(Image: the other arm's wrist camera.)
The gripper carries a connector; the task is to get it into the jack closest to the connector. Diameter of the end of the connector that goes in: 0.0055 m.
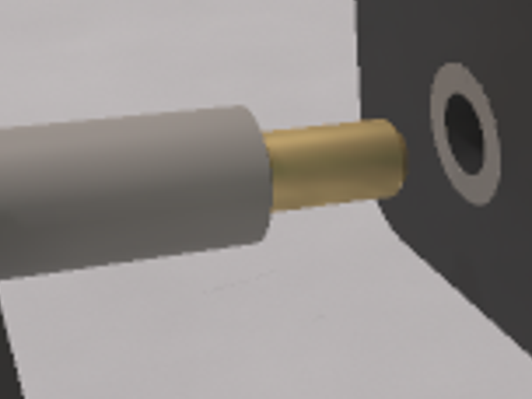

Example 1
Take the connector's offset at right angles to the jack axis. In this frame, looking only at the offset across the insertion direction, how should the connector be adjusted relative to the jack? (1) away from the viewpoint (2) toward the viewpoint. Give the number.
2

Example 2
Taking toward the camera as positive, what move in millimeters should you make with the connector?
1.3 mm

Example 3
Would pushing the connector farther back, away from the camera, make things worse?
Yes

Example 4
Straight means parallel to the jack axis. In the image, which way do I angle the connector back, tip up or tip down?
Tip up

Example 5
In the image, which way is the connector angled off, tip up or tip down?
Tip down

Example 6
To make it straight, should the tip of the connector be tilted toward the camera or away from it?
The tip should be tilted 2° toward the camera.

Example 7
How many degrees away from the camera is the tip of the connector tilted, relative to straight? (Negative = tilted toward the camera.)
2°
